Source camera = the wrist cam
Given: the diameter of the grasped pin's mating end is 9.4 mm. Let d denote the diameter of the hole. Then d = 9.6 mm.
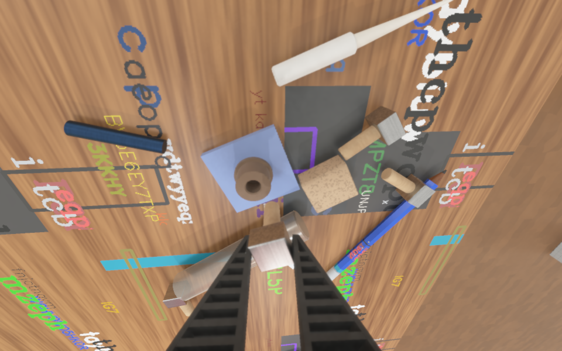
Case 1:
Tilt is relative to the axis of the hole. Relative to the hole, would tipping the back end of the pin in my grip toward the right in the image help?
Yes

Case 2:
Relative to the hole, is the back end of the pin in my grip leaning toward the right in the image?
No

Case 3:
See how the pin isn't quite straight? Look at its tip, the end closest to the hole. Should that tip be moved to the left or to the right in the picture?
Left

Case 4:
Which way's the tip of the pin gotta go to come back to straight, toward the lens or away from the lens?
Toward

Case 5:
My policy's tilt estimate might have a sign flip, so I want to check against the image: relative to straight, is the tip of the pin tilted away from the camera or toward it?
The tip is tilted away from the camera.

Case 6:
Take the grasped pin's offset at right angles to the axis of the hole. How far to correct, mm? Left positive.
11 mm

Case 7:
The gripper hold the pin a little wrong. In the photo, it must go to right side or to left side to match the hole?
Left side

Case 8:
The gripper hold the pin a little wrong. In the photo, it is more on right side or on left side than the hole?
Right side

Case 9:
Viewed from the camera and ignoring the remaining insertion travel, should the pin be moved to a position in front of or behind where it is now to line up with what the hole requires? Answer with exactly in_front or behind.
in_front

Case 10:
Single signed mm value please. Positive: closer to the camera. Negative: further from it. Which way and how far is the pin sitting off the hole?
-9
